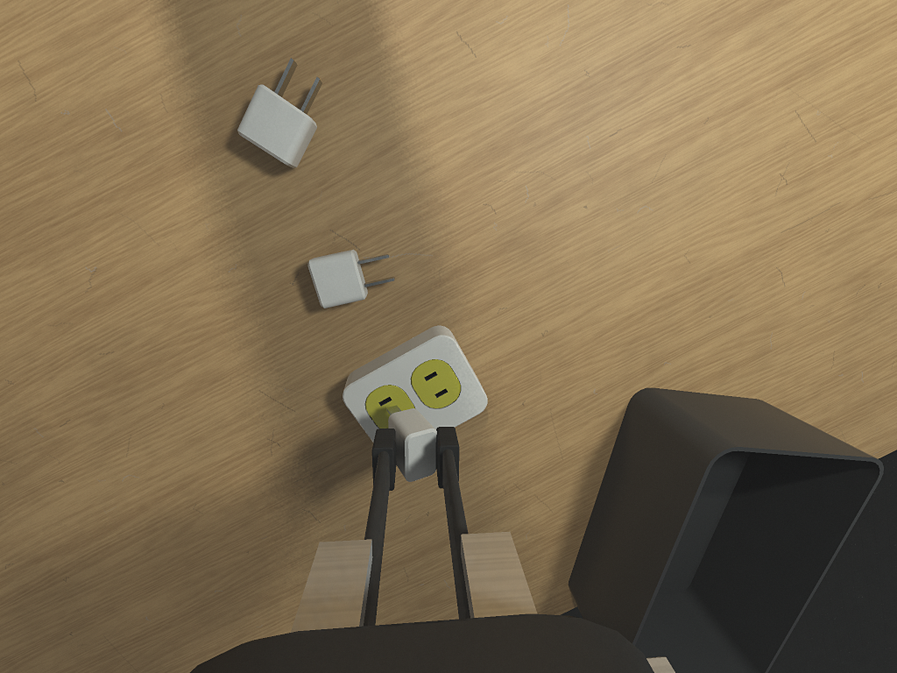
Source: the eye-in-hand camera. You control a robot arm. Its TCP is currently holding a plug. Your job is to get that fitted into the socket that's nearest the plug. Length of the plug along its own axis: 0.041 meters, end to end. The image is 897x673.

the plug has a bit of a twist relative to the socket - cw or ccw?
cw
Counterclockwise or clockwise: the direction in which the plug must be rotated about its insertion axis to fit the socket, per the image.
counterclockwise
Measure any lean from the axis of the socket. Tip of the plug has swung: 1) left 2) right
1
